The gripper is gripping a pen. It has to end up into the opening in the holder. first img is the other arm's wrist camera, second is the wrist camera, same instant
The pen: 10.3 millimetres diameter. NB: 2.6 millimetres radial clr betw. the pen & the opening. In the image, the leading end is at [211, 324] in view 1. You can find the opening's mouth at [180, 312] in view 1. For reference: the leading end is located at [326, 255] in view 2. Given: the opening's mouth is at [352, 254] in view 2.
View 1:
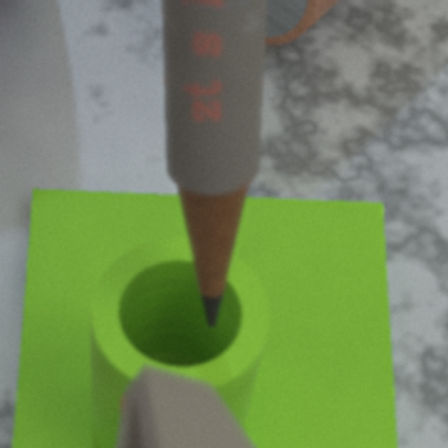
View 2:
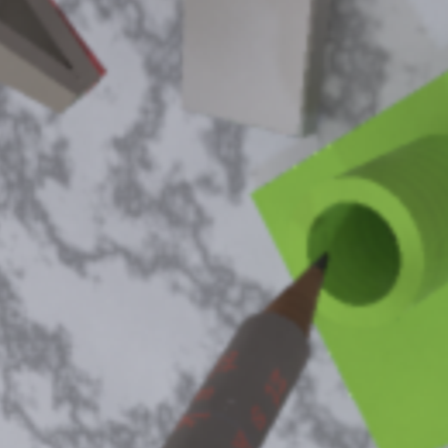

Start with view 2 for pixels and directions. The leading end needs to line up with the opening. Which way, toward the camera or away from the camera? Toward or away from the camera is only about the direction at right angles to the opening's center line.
Toward

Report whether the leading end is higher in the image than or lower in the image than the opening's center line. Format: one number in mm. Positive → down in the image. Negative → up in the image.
-1.8

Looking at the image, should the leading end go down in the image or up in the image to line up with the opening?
Down

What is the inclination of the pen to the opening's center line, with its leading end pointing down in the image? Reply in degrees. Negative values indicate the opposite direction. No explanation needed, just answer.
-17

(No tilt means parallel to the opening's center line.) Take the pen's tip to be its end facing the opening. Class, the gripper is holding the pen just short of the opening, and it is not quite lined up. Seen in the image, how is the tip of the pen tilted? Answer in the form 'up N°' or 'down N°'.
up 17°

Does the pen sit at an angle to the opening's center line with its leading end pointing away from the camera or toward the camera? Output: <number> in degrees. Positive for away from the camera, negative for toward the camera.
4
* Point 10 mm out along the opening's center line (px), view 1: [185, 268]
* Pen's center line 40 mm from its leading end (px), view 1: [213, 27]
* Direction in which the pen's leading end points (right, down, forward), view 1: [0.05, 0.67, 0.74]
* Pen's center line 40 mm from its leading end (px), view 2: [227, 421]
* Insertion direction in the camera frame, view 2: [0.61, -0.43, 0.66]
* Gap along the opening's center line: 0.3 mm
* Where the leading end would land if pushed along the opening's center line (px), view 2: [327, 254]
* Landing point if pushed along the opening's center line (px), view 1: [211, 325]
